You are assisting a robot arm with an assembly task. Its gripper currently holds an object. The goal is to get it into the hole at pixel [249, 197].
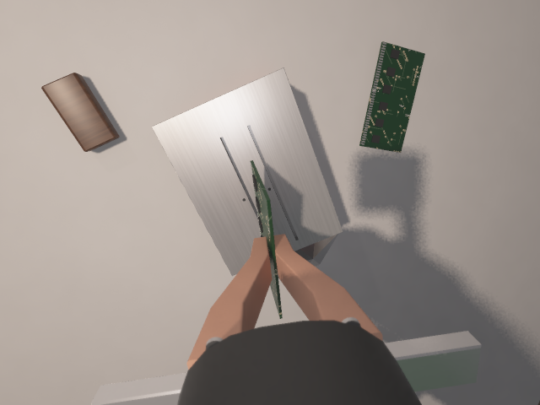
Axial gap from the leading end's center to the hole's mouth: 11.9 mm
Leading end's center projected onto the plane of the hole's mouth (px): (259, 214)
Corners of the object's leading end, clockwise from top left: (250, 163), (253, 163), (266, 265), (264, 265)
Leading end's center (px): (259, 220)
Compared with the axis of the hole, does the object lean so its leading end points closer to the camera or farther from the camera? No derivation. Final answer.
Closer
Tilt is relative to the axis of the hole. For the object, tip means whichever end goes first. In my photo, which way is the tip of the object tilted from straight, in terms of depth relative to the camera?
Toward the camera
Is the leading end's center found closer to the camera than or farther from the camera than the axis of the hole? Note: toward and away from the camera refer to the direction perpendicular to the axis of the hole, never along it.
Farther
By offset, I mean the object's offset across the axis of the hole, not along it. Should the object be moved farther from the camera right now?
No
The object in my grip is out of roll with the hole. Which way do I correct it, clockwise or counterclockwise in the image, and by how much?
Counterclockwise, by 15°.
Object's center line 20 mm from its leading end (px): (266, 240)
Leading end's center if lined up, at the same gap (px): (249, 203)
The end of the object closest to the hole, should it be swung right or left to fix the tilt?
It should be swung right.
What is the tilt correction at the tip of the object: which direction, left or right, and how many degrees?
Right, 9°
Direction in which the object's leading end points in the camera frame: [-0.22, -0.52, 0.82]
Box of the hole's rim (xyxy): [221, 139, 273, 248]
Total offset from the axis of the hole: 13.7 mm
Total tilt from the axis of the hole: 17°
